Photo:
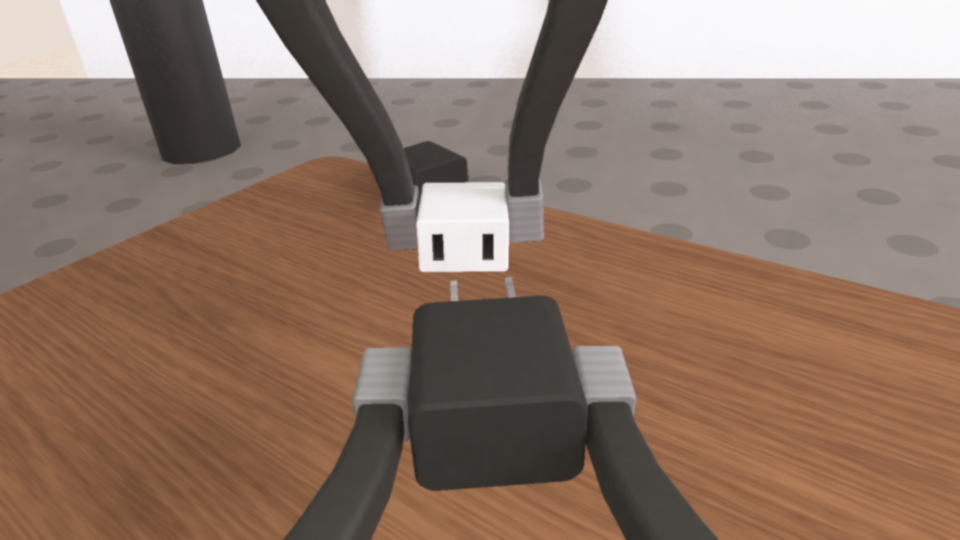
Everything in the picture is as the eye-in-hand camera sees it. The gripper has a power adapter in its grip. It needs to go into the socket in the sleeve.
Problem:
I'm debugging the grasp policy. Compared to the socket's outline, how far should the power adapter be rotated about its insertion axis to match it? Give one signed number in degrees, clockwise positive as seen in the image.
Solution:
2°
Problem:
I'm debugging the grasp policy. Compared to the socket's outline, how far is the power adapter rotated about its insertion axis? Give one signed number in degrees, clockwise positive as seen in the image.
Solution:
-2°
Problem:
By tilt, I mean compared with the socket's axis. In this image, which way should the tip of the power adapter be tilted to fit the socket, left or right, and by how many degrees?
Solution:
Right, 3 degrees
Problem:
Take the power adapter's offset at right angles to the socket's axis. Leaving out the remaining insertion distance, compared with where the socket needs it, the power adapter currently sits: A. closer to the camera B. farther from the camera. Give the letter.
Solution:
B
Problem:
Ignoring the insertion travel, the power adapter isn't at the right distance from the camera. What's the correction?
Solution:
Bring it closer to the camera.
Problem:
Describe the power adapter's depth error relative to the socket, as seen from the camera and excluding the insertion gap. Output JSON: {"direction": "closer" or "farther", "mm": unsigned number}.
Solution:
{"direction": "farther", "mm": 2}
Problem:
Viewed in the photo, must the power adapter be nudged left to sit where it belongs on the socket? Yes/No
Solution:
Yes
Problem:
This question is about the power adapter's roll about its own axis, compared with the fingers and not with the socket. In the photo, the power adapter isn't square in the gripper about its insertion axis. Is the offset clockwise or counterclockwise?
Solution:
Counterclockwise
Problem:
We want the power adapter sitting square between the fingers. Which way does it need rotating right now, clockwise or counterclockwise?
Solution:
It needs rotating clockwise, by 2°.
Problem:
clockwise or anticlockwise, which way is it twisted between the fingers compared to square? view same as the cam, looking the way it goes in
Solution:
anticlockwise
